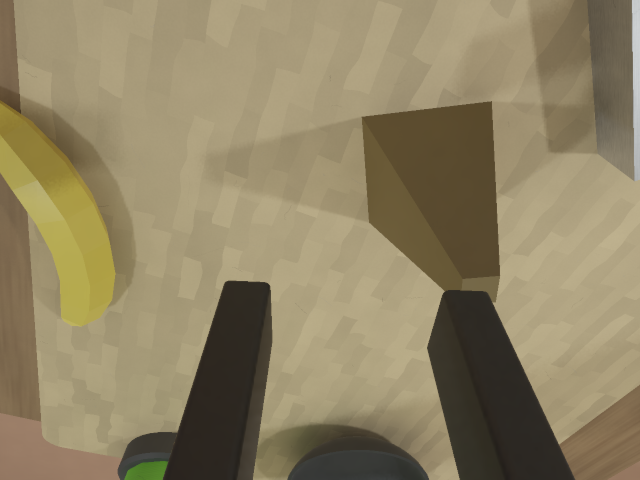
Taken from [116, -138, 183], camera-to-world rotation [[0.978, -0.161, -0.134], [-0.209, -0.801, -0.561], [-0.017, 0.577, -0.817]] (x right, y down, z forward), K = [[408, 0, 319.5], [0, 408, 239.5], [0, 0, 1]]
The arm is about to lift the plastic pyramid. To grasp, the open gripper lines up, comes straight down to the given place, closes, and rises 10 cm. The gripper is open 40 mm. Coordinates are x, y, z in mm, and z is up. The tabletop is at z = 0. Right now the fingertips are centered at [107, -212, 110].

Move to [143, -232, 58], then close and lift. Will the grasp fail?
No

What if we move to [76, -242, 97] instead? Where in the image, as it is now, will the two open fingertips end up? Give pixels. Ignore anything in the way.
[209, 360] and [331, 365]

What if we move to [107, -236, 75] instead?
[301, 288] and [413, 293]
